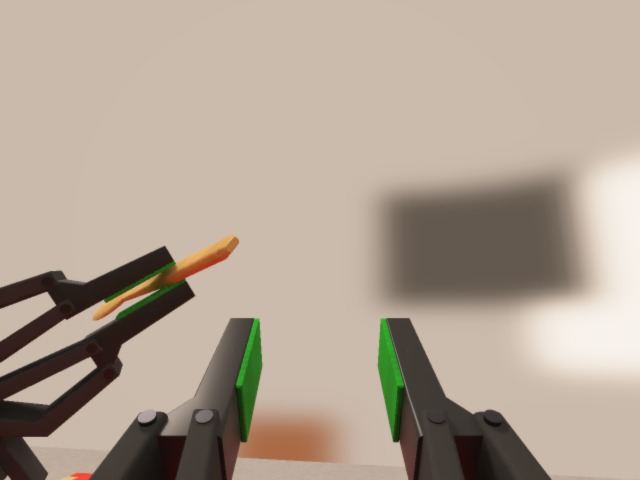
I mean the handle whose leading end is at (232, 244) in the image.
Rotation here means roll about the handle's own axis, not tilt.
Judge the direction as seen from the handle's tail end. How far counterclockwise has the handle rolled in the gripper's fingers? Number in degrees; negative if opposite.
-15

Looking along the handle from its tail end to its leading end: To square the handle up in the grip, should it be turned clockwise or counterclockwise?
counterclockwise
